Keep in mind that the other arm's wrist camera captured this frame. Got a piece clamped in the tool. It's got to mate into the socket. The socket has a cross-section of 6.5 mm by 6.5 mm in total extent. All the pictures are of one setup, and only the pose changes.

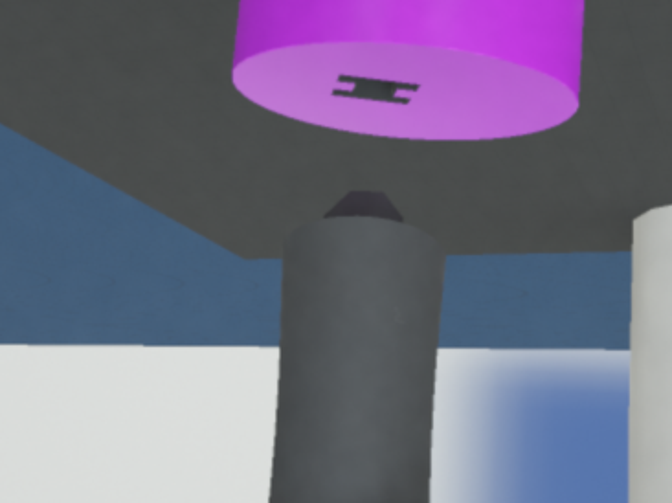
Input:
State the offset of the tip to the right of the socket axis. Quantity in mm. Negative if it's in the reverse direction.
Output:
0.2
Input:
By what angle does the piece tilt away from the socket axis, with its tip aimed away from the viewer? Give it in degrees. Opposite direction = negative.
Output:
15
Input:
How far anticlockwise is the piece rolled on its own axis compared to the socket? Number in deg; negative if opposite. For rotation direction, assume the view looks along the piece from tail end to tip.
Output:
12
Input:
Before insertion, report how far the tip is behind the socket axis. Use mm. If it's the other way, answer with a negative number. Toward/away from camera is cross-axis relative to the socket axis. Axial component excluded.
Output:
-3.9
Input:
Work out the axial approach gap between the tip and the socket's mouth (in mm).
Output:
10.2 mm

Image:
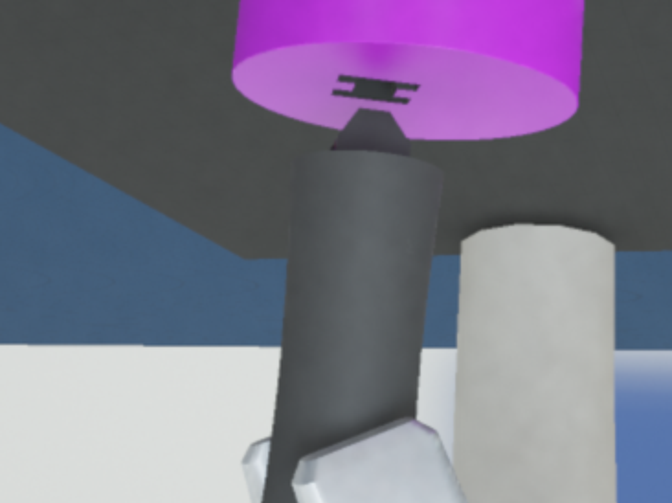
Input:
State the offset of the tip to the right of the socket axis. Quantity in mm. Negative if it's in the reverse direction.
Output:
0.0
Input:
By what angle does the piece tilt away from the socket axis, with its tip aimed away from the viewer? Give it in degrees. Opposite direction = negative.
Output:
0
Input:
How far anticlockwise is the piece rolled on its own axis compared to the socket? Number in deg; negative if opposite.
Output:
0
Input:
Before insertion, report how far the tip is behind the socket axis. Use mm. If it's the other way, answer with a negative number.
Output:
0.1
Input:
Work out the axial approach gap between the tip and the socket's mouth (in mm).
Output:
2.0 mm
